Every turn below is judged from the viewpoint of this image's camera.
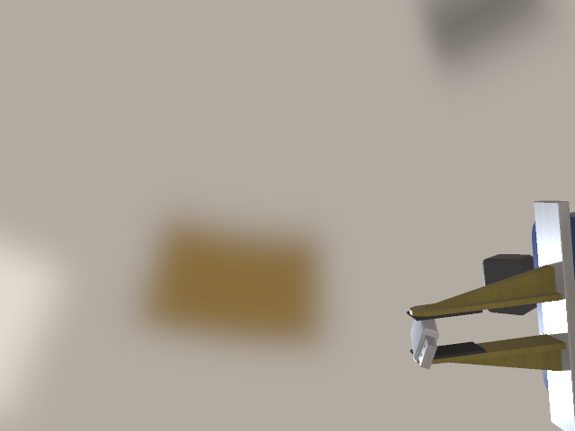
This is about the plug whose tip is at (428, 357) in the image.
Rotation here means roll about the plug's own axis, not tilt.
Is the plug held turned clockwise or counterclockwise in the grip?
clockwise
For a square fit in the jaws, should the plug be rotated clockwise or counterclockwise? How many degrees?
22° counterclockwise
